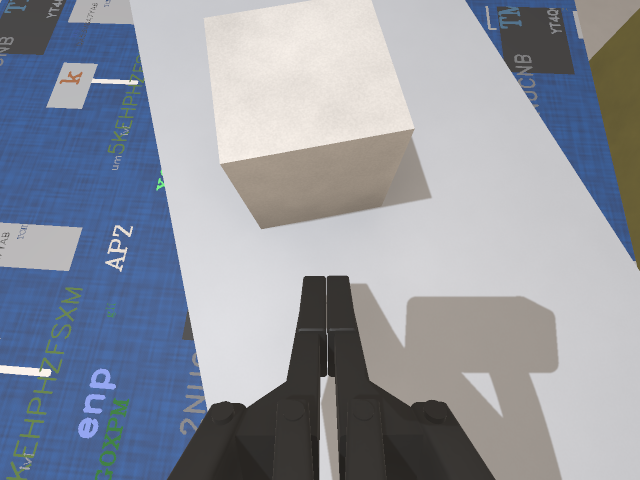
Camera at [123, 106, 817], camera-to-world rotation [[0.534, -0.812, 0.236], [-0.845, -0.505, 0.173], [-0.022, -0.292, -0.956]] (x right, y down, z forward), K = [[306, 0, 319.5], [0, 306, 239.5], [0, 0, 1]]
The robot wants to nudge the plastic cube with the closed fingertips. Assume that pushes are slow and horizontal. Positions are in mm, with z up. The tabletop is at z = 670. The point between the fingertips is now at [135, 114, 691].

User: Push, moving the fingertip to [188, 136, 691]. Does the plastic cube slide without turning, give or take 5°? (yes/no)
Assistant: no

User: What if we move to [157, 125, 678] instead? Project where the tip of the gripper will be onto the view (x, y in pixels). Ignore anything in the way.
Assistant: [331, 247]
